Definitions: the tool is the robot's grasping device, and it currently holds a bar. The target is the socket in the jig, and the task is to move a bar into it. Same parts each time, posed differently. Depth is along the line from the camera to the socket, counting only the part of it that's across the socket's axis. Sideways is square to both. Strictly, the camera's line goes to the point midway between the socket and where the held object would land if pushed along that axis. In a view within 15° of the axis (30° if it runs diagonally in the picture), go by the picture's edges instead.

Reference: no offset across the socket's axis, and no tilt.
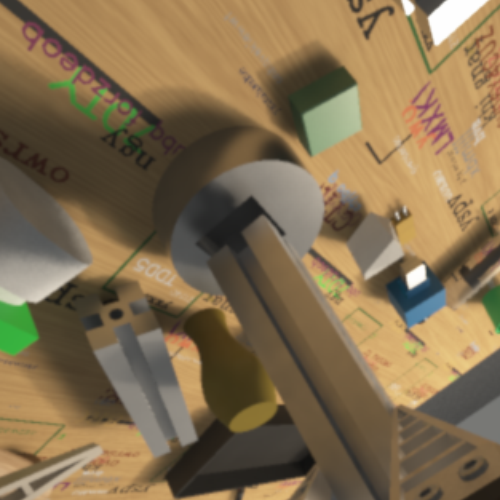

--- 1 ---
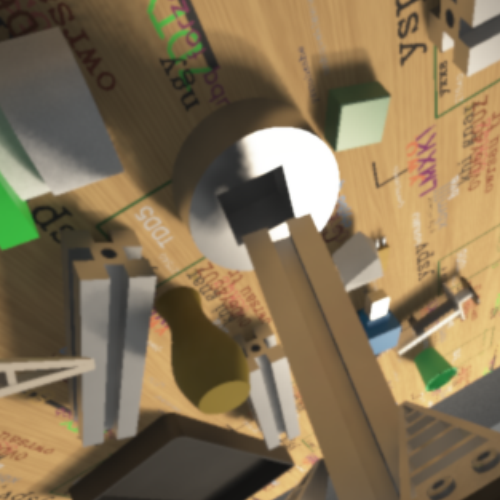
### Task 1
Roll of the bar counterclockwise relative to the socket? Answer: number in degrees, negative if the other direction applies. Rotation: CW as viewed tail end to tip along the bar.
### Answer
0
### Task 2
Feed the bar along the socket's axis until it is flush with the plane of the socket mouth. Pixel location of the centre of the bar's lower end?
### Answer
[262, 216]

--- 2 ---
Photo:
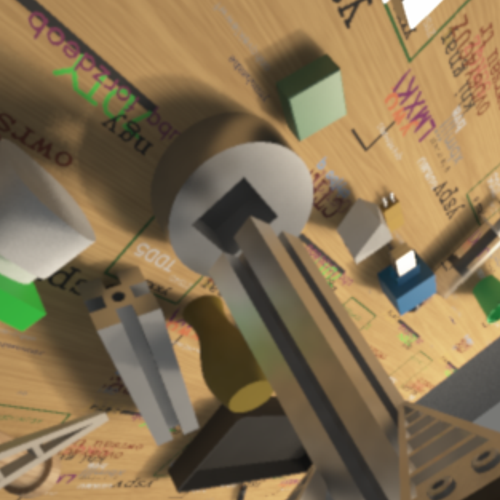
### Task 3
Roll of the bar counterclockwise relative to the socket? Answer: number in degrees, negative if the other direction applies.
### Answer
+17
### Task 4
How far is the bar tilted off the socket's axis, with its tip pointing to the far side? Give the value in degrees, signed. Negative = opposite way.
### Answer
-1
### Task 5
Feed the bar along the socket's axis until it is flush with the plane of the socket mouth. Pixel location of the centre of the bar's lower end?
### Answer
[227, 213]

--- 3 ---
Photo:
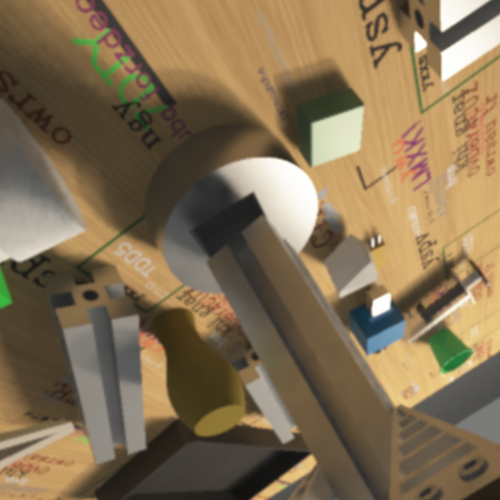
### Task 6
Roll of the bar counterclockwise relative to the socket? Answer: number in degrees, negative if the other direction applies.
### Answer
+11
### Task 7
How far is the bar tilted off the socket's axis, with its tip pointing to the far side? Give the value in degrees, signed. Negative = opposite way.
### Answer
0
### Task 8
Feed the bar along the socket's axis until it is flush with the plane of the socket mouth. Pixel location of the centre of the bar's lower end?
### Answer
[240, 234]

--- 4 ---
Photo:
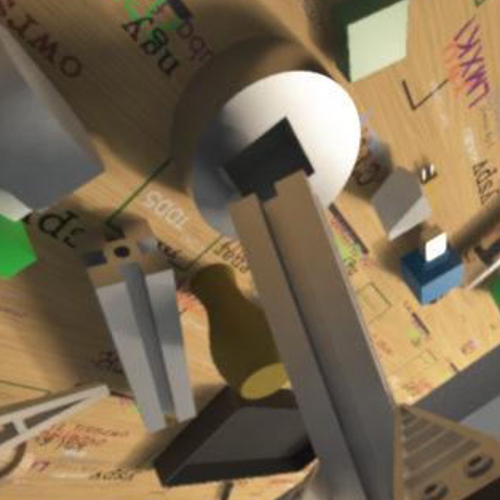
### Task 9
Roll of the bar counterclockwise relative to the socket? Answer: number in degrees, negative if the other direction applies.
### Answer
-1
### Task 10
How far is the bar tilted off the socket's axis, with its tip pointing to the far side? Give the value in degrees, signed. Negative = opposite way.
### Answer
-13
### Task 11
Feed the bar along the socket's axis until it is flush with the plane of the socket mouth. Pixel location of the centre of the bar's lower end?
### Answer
[259, 178]

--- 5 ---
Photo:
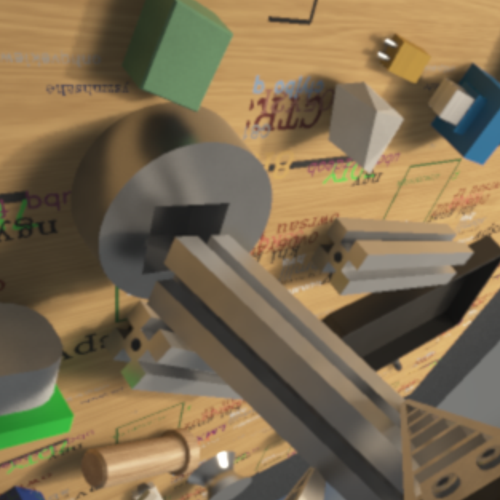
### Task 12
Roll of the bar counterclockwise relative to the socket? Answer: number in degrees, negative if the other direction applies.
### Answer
-14
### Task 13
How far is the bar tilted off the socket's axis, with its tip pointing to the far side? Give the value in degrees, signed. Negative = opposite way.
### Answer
-8
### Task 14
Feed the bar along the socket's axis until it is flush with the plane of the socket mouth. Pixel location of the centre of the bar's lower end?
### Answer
[176, 252]

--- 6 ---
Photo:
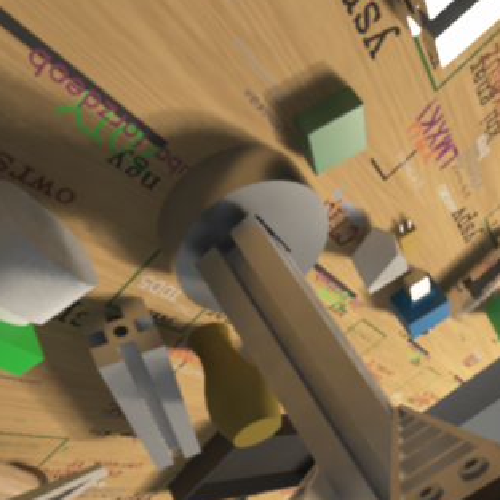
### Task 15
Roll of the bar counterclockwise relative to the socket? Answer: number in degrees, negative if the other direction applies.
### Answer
0
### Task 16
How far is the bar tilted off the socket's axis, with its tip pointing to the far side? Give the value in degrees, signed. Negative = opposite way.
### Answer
-3
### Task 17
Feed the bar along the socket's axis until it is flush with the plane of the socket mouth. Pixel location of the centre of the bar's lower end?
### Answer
[238, 249]

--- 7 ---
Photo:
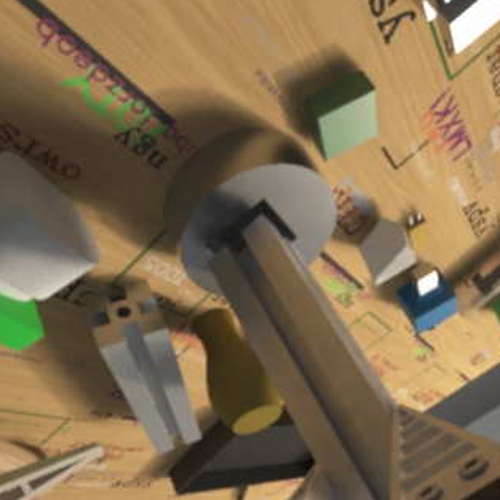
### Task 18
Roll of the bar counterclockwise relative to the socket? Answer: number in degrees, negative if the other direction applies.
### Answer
+2
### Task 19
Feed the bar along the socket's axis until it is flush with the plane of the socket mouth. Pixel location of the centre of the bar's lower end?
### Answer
[248, 245]
